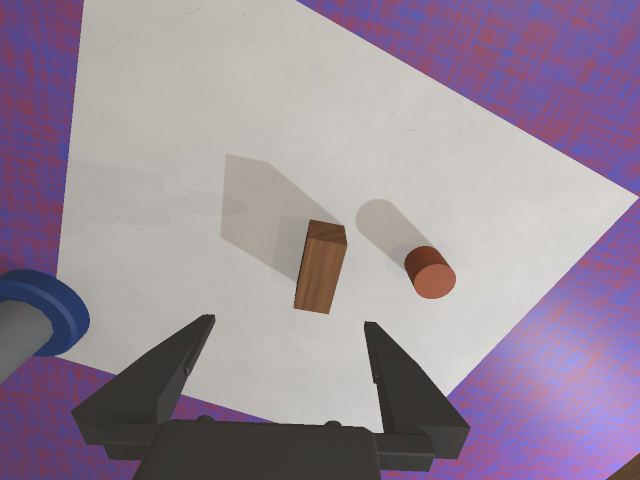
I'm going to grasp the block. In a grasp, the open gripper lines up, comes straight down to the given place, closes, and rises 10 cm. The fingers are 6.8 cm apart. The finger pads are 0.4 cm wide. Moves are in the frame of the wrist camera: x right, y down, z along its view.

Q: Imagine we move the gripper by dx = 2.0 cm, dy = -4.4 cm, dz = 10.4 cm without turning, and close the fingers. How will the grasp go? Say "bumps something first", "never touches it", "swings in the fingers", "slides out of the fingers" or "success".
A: success

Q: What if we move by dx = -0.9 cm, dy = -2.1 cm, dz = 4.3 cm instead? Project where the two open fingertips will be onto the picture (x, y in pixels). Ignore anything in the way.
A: (224, 263) and (337, 269)

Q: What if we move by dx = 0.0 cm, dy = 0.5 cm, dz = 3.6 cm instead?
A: (237, 310) and (354, 315)

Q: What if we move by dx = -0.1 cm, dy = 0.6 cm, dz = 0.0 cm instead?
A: (213, 331) and (362, 337)

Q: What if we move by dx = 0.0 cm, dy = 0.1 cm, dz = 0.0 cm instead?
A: (215, 320) and (364, 327)

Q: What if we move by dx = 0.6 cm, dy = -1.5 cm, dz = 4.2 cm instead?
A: (249, 274) and (363, 279)

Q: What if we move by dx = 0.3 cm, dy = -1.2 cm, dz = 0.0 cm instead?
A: (222, 290) and (371, 297)

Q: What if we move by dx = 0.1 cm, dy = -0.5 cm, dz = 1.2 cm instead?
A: (225, 300) and (361, 307)

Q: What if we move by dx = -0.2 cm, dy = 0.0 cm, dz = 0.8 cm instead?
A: (216, 313) and (357, 319)
